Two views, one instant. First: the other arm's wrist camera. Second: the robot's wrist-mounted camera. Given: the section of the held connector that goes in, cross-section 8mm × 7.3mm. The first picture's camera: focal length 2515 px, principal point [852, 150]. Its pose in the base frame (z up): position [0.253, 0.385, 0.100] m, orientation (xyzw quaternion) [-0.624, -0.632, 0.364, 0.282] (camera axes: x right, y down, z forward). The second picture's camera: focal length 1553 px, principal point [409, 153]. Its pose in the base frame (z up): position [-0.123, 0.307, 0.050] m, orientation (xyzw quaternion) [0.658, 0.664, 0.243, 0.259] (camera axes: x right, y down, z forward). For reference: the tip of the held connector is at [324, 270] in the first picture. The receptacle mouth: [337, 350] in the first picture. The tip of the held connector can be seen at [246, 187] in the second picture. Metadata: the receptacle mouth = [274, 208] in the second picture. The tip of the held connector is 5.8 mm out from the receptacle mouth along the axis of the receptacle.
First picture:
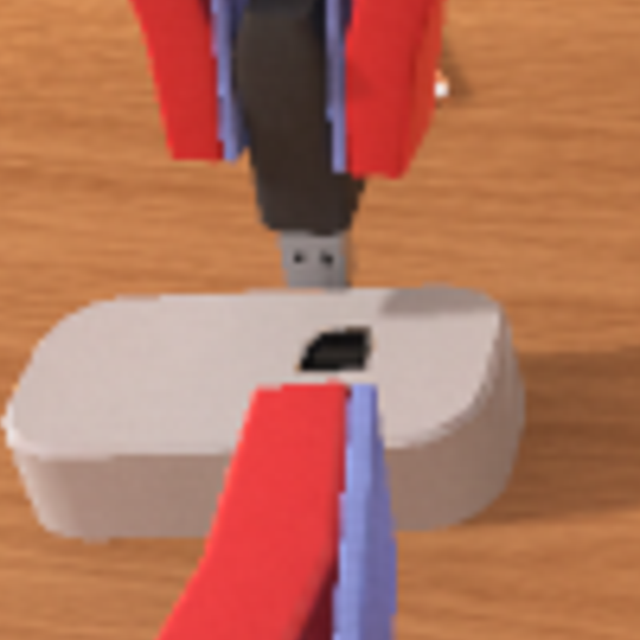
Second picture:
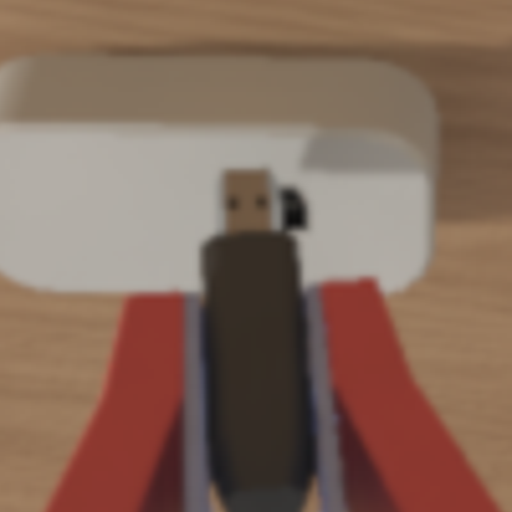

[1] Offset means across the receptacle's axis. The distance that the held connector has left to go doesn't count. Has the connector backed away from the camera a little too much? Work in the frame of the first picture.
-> Yes

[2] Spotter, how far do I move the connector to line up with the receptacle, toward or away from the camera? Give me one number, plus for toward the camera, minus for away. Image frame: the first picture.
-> +9.3 mm

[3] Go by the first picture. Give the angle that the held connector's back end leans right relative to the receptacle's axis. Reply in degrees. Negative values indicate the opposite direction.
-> 5.0

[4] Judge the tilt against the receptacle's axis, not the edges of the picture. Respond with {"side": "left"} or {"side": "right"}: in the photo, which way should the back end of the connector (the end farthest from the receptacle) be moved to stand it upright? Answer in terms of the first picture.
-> {"side": "left"}

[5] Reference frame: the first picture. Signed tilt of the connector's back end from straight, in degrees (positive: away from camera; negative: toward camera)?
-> -8.8°

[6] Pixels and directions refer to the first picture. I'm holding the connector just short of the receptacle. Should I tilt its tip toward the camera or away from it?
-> Toward the camera.

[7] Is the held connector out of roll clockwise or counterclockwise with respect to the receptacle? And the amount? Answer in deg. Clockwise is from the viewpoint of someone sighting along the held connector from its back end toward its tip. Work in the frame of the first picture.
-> 1.8° clockwise

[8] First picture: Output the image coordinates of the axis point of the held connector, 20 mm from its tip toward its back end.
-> [307, 153]

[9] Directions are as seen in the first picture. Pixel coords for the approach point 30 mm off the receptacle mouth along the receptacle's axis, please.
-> [282, 156]

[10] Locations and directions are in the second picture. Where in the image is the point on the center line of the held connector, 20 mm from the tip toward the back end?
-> [254, 317]

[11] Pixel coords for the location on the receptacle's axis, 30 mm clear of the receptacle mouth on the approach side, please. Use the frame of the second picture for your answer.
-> [251, 387]

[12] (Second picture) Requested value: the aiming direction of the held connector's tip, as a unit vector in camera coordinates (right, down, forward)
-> [-0.11, -0.74, 0.67]

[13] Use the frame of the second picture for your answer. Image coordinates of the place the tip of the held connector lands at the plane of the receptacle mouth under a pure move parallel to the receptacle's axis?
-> [251, 156]

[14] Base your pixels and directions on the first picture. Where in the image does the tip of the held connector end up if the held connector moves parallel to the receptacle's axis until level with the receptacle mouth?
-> [334, 305]
